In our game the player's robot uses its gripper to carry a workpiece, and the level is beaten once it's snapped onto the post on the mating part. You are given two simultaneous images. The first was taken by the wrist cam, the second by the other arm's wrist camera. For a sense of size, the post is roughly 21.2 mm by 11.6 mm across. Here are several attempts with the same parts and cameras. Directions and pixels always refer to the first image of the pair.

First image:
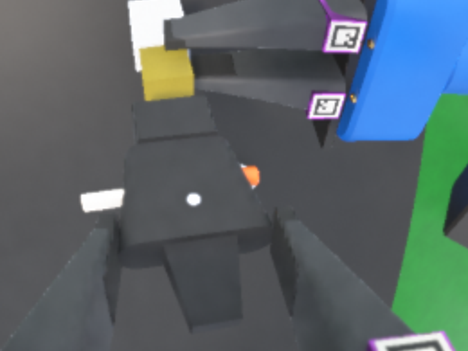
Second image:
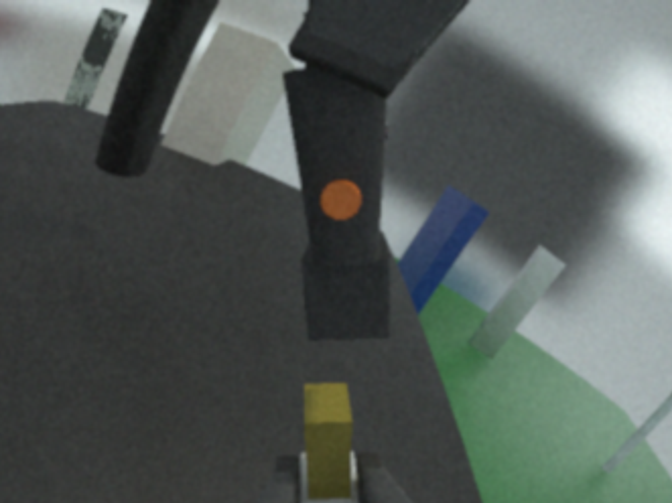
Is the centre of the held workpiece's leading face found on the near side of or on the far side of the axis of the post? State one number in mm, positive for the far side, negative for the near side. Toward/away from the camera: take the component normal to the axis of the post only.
-6
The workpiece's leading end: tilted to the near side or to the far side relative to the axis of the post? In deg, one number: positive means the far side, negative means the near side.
-3
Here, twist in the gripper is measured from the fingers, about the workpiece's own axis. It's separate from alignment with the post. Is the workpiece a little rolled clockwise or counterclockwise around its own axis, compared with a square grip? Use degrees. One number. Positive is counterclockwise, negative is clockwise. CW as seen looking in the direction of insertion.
-5
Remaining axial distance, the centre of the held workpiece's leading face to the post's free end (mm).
22 mm

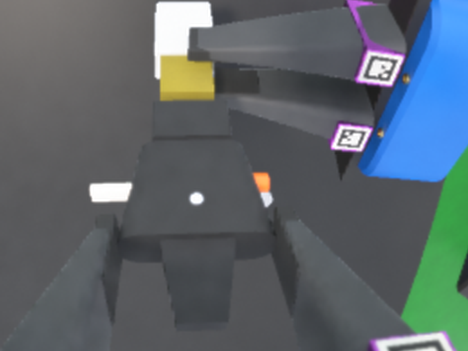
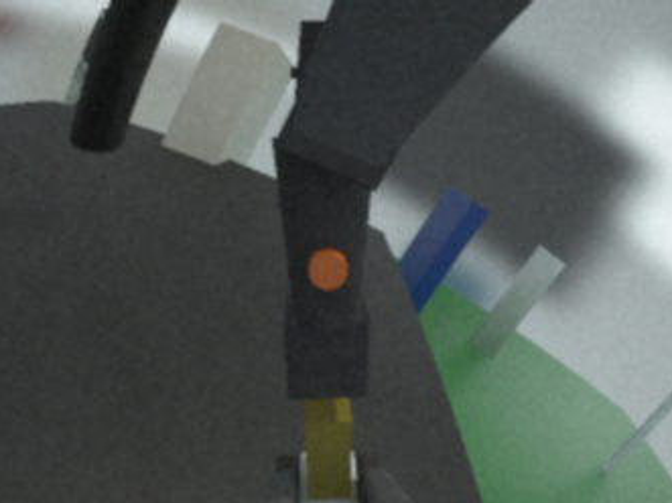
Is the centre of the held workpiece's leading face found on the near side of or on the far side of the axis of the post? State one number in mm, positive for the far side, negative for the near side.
0
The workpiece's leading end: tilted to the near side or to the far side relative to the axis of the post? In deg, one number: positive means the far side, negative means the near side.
0
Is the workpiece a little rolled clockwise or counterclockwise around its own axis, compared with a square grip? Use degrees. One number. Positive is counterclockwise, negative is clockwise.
-2
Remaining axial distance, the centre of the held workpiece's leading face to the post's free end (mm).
8 mm

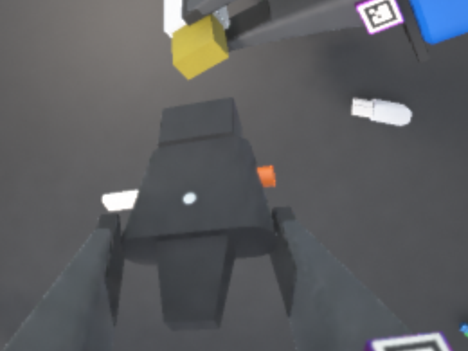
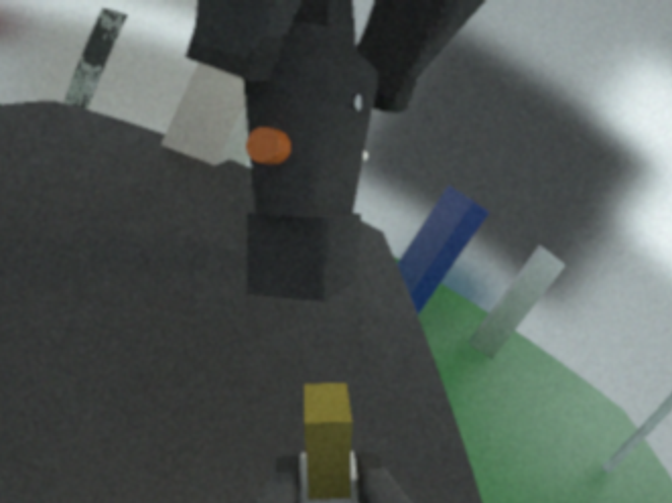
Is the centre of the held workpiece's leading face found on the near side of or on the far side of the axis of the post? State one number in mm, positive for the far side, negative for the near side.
6
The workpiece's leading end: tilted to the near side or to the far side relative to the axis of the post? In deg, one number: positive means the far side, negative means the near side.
2
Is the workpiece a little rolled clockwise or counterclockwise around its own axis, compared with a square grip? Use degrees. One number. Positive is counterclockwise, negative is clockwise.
15
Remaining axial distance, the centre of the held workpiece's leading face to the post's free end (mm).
30 mm

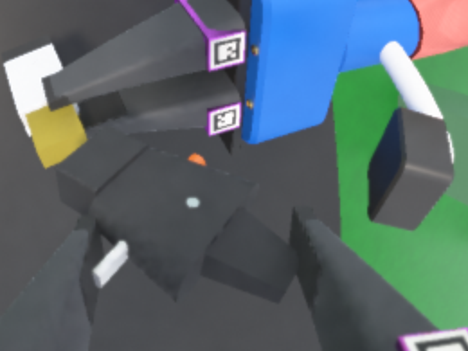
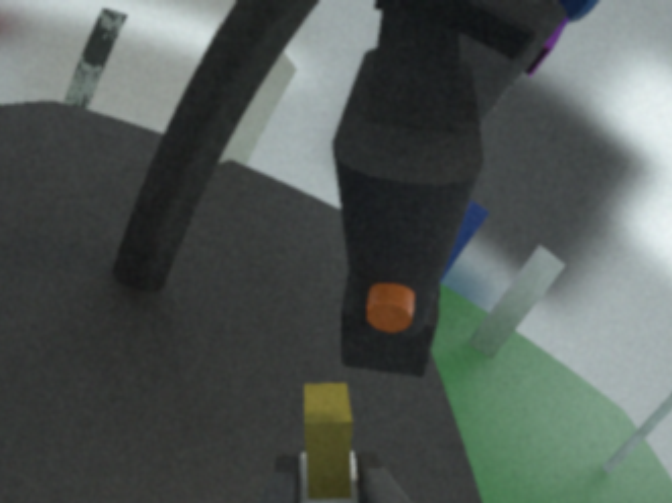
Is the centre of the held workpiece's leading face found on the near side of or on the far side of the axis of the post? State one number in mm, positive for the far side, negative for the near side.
-15
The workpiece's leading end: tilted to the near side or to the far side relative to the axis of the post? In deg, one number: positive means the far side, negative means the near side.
-2
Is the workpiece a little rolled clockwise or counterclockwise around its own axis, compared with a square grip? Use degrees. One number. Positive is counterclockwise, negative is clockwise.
-12
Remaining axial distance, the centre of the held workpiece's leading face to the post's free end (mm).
23 mm

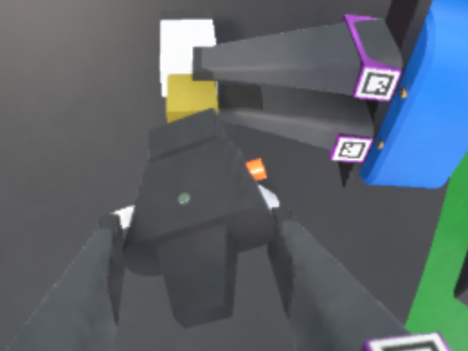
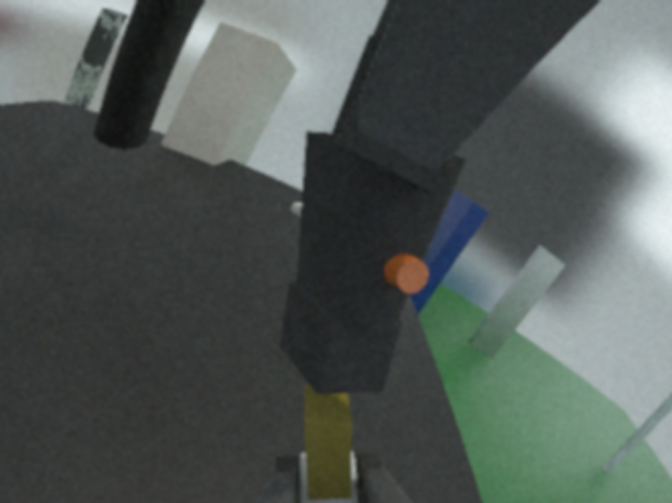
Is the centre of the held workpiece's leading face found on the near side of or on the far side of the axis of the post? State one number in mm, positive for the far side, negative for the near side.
-1
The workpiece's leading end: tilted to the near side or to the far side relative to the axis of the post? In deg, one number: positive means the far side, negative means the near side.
11
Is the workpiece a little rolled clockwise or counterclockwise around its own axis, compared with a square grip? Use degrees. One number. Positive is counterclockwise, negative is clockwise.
21
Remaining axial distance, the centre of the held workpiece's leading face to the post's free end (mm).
9 mm

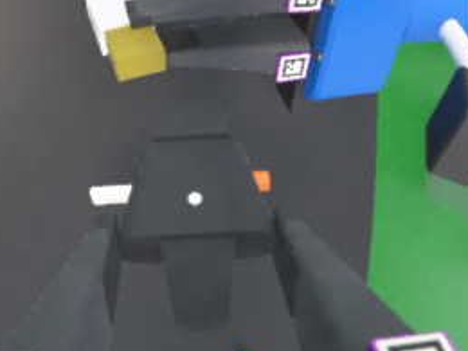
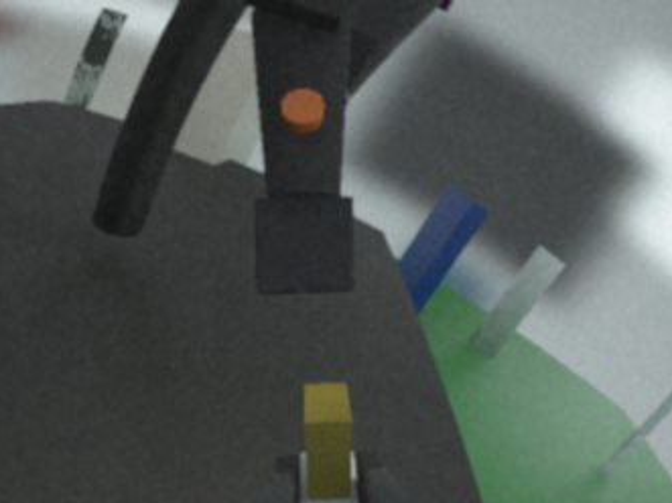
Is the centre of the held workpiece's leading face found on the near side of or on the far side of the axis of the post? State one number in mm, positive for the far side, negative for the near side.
7
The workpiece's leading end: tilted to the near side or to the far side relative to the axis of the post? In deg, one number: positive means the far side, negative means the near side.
5
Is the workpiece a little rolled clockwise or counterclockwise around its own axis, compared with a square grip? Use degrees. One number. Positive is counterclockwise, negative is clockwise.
1
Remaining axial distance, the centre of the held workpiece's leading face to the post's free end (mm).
32 mm
